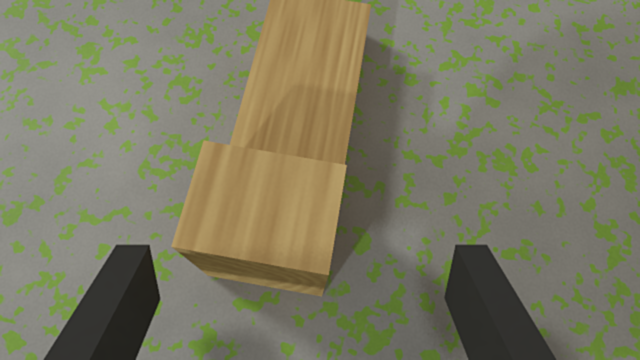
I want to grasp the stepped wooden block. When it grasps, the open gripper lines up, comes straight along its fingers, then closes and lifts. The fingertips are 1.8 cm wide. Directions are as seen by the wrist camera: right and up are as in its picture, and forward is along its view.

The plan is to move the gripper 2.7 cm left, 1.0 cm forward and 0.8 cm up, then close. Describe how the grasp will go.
It's held firmly, and lifts cleanly.
